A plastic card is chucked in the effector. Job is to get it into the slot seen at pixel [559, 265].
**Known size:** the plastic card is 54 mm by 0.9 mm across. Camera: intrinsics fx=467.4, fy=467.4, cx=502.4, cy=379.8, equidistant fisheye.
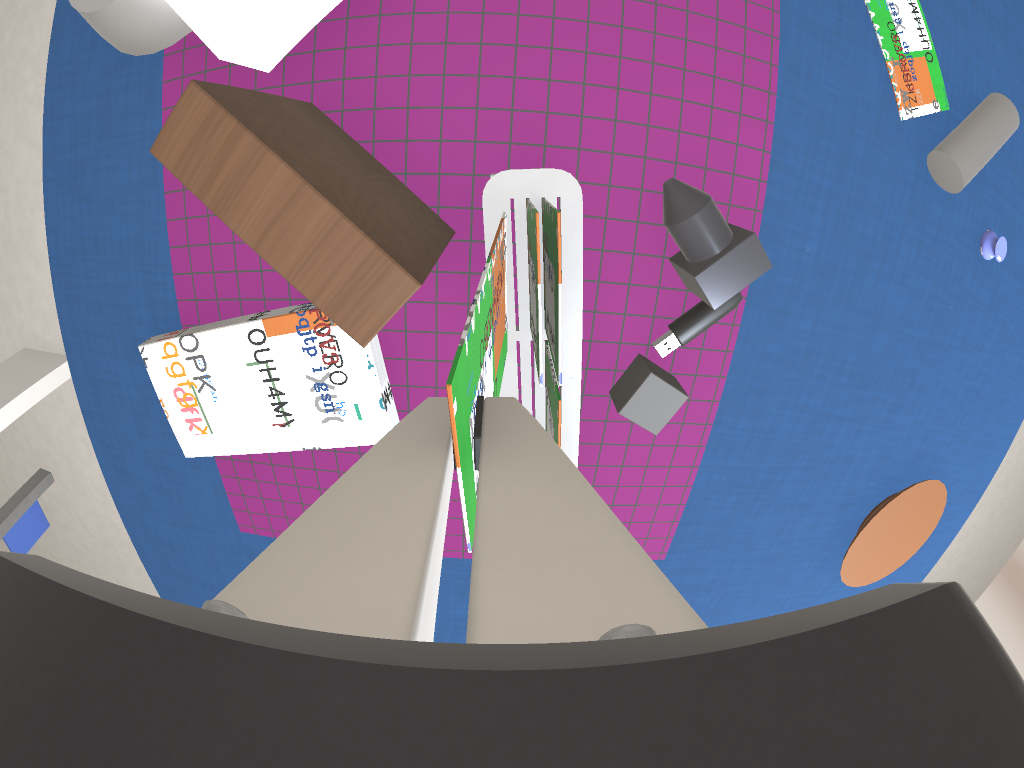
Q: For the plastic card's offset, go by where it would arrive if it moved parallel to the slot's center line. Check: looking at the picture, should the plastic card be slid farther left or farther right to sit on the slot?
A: Farther right
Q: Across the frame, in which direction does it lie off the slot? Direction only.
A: left
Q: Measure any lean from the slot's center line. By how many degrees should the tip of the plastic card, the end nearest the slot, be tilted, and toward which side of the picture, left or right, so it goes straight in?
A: 6° to the left
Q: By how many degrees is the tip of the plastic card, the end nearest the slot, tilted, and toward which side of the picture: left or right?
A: 6° to the right
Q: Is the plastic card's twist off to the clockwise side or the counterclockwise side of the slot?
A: clockwise
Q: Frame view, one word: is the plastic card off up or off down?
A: down
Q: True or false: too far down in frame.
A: True
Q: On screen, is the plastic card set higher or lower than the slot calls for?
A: lower
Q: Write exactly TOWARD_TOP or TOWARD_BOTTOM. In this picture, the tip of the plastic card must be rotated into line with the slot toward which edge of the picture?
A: TOWARD_BOTTOM
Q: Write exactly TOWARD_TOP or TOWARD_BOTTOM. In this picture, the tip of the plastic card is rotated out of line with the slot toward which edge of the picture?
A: TOWARD_TOP
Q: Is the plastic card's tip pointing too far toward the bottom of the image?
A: No
